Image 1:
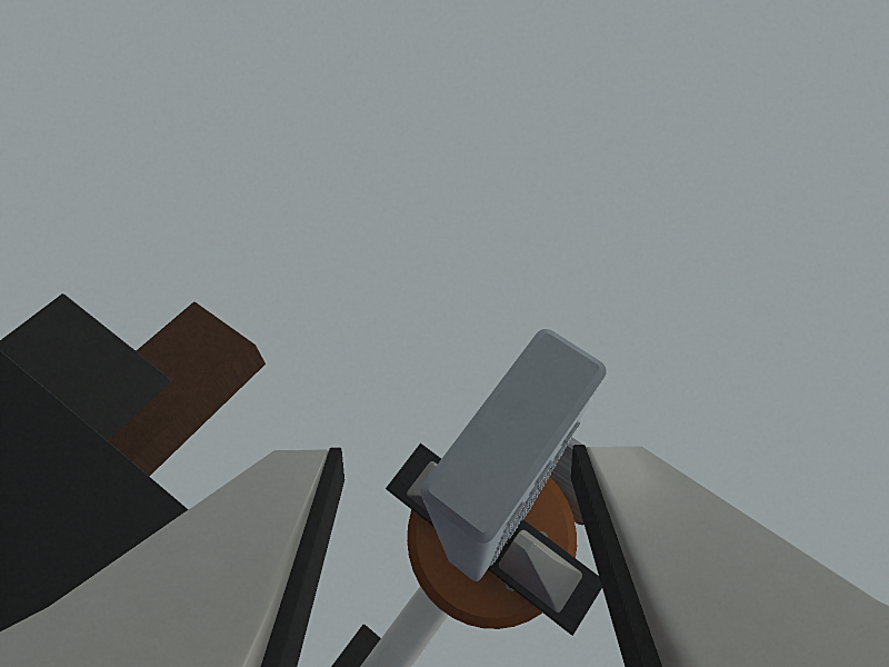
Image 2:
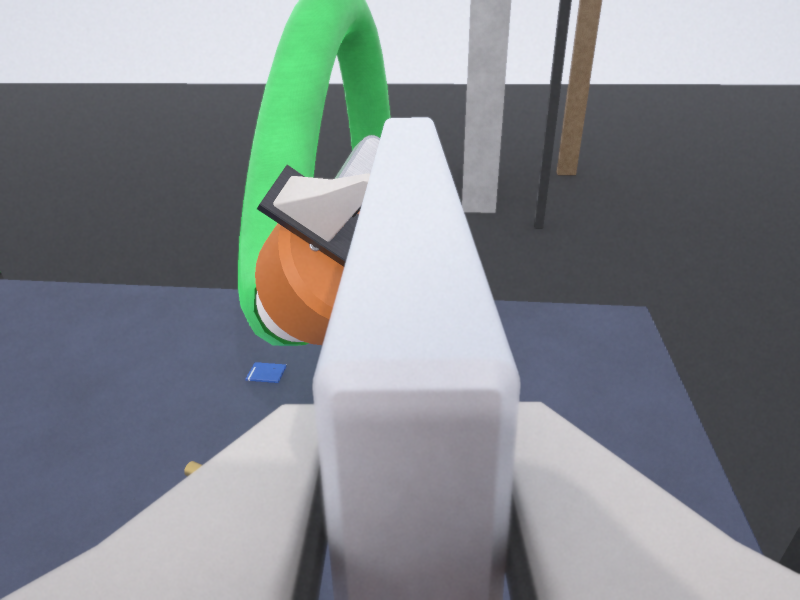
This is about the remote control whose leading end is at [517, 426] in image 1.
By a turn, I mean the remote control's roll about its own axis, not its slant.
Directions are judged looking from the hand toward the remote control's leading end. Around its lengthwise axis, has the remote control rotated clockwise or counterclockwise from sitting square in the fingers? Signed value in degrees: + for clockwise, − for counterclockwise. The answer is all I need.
0
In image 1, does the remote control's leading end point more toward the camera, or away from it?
toward
